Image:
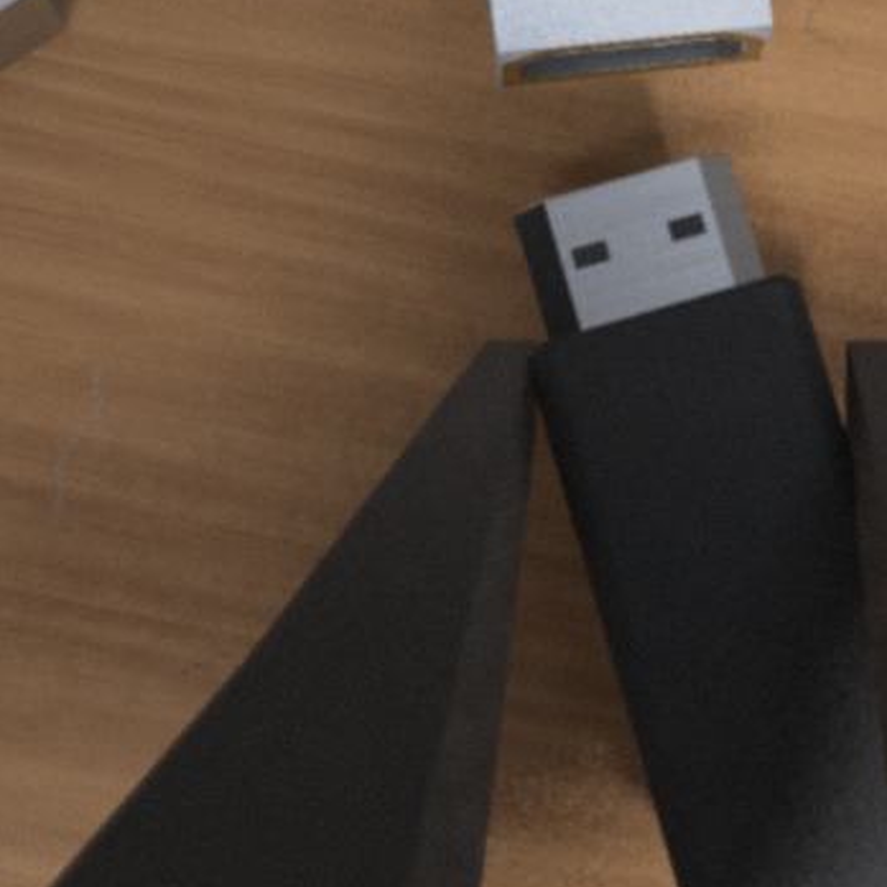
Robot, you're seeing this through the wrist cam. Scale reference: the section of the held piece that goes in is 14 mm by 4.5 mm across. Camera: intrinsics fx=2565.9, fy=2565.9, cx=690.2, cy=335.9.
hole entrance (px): [633, 56]
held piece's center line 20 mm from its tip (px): [710, 488]
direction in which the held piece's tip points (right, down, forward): [-0.28, -0.95, 0.14]
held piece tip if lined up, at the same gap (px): [647, 168]
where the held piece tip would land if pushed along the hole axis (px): [606, 72]
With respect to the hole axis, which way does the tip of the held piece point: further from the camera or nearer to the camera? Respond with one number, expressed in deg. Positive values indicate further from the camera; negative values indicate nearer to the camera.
-2
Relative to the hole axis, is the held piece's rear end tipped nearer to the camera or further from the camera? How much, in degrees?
further, 2 deg
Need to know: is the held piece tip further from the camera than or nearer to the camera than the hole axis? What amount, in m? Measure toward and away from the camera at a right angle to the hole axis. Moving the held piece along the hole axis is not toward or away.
further, 0.0028 m
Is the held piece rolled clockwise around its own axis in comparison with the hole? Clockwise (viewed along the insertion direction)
no
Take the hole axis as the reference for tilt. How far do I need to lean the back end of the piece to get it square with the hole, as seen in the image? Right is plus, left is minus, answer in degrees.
-9°
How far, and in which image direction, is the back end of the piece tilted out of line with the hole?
9° to the right
